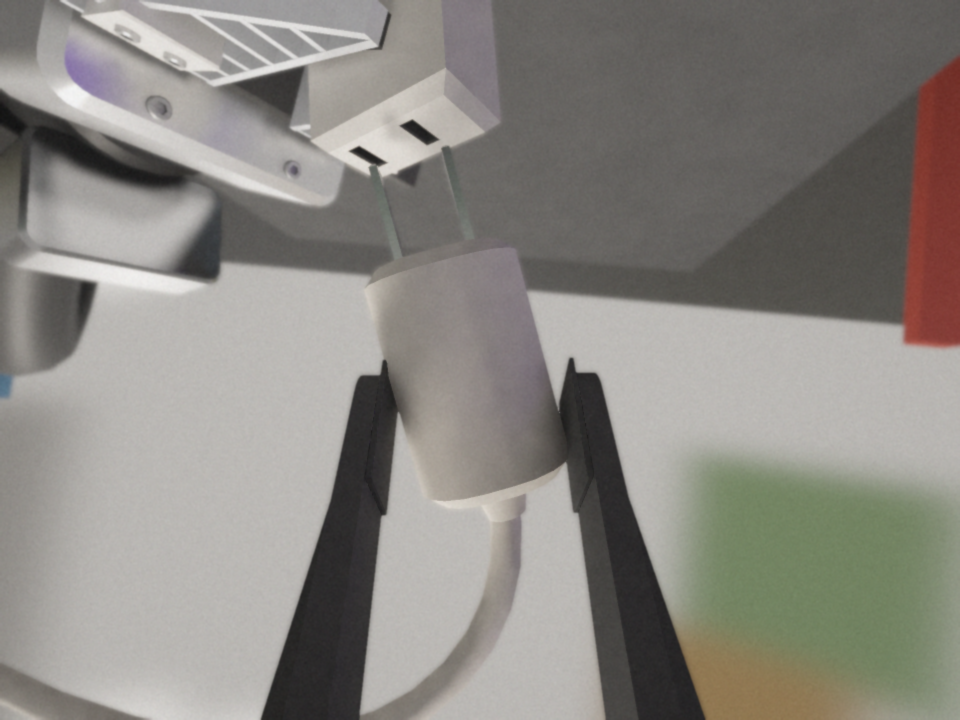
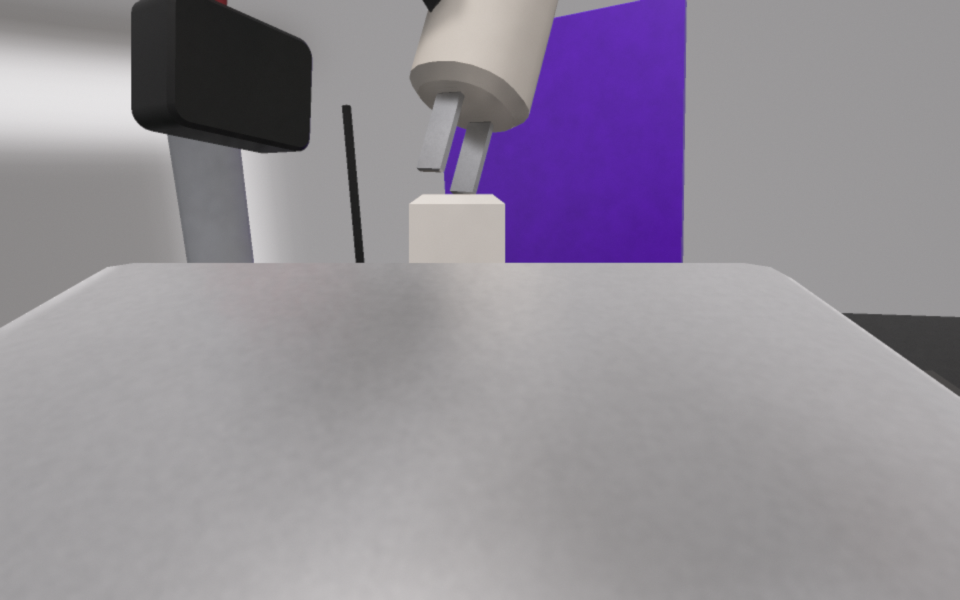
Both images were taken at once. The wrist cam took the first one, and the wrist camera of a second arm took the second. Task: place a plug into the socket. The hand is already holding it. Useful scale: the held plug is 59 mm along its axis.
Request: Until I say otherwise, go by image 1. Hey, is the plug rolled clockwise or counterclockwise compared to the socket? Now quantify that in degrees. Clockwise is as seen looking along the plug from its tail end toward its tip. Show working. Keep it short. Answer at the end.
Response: Across its tip, its midline runs from (371, 171) to (449, 150)
Matched to the socket, that would run from (380, 176) to (442, 143)
So it's rolled about 32° clockwise
=> clockwise, 32°
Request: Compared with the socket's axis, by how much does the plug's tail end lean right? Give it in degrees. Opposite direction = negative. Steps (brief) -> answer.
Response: Tip at (410, 160)
50 mm back along its center line: (485, 433)
If it were straight, that would be at (426, 450)
The difference has a component of 62.9 px right
At about 5.81 px/mm, that's 62.9 / 5.81 = 10.8 mm
Its tail end leans asin(10.8 / 50) = 12° that way, so its tip points left
=> 12
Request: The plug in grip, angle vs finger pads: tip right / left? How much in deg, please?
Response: left, 15°
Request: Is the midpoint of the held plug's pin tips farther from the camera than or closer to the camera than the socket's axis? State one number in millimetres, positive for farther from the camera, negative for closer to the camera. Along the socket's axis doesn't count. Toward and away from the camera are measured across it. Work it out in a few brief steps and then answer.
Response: Image 1: tip at (410, 160), socket at (393, 145)
Image 2: tip at (446, 183), socket at (455, 205)
Let g be the gap along the axis, d the offset away from image 1's camera, and s the offset to the right in image 1
s ≈ 2.9 mm
In image 1 it looks 2.4 mm out along the axis: 0.86 g + 0.52 d - 0.01 s = 2.4
In image 2 it looks -1.9 mm across the axis (right is positive): 0.75 d + 0.67 s = -1.9
Solving: g = 5.9 mm, d = -5.1 mm
=> -5.1
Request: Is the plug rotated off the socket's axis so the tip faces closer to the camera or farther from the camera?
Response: closer
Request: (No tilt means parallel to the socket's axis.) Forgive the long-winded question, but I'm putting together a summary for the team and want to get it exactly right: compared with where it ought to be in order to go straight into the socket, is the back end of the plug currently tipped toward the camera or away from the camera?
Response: Away
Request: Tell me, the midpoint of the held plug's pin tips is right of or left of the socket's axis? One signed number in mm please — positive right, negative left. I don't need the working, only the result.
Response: 2.9
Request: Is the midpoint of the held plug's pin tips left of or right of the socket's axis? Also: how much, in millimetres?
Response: right, 2.9 mm
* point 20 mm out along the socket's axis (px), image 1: (398, 248)
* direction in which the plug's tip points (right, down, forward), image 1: [-0.26, -0.96, -0.06]
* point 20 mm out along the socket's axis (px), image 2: (455, 109)
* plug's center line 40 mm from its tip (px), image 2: (492, 15)
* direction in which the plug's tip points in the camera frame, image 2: [-0.25, 0.96, -0.10]
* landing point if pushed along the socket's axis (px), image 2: (446, 210)
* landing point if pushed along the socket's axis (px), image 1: (408, 129)
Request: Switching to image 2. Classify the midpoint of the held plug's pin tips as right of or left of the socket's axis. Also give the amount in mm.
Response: left, 1.9 mm
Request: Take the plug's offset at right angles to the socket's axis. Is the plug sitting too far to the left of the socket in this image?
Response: Yes
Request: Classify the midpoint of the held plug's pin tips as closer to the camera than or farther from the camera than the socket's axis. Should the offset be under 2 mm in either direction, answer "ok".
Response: farther
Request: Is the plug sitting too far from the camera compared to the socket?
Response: Yes
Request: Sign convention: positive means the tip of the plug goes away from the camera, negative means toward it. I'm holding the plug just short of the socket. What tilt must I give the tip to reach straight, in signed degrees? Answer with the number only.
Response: 4
